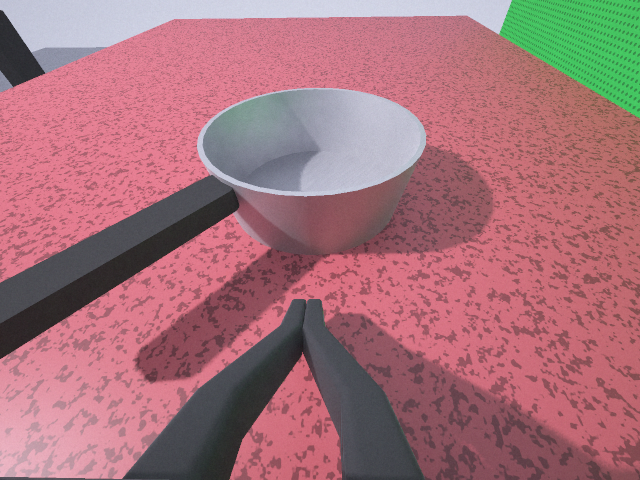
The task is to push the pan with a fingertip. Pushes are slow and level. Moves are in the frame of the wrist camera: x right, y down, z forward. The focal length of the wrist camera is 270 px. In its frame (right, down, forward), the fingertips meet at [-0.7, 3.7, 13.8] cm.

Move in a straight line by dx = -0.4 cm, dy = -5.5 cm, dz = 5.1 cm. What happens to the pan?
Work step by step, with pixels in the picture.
The push goes from [306, 313] to [304, 214].
In the picture, it goes mostly up.
The center of mass is at [307, 176]. Projected to the push's height, it's at [307, 183].
The push's line passes through the center of mass.
Pushing up, through the center of mass, slides it with almost no turn.
Answer: It slides along with almost no turn.
